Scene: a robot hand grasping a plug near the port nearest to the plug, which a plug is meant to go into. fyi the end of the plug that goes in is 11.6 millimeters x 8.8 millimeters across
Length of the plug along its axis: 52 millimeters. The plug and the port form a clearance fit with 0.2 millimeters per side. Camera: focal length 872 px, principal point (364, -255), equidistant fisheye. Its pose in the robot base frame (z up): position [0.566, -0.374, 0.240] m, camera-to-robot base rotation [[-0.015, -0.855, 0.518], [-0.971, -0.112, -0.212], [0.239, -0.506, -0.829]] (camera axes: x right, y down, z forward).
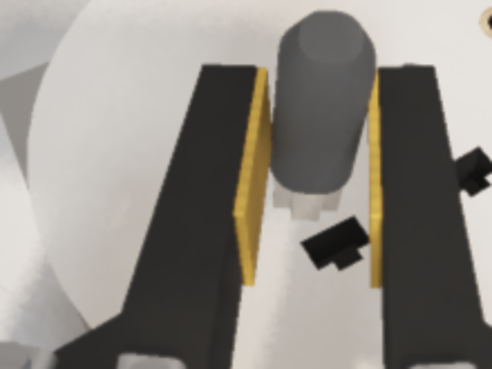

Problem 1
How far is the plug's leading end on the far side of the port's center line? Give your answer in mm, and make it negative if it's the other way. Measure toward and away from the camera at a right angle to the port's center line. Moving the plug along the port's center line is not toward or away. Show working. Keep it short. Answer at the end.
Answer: Tip at (305, 194), port at (336, 242)
Gap along the axis ≈ 10.3 mm
Pushed straight in, it lands at (308, 216)
Its miss has a component of 27.9 px farther from the camera
Scale that way ≈ 4.63 px/mm
Offset = 27.9 / 4.63 = 6.0 mm
Answer: 6.0

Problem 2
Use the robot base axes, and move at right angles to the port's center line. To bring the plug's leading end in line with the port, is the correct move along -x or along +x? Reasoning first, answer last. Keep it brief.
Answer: Move right ≈ 4.6 mm, along [0.10, -0.98, 0.19]
Move farther from the camera ≈ -6.0 mm, along [0.91, 0.01, -0.42]
x: 4.6 × 0.1 + -6.0 × 0.91 = -5.0 mm
Answer: -x

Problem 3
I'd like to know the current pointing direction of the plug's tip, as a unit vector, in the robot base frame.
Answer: [-0.39, -0.10, -0.92]

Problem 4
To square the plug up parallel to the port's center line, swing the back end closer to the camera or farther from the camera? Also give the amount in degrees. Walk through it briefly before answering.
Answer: If it were straight, the plug would be seen about 26° from end-on
It's seen about 25° from end-on
Its back end leans 26 - 25 = 1° closer to the camera, so its tip points farther from the camera
Answer: 1 deg farther

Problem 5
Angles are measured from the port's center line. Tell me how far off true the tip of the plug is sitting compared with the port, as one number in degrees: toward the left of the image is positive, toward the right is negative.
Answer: 7°

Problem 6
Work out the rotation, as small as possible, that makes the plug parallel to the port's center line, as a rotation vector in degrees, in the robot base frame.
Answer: [-6, 2, 3]

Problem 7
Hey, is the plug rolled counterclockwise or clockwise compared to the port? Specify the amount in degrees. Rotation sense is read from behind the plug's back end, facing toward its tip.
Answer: 31 deg clockwise

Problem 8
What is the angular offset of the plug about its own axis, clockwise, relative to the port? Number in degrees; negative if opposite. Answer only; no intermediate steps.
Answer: 31
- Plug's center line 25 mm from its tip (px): (315, 130)
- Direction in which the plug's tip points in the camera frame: [-0.12, 0.81, 0.58]
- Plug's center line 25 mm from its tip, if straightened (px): (296, 126)
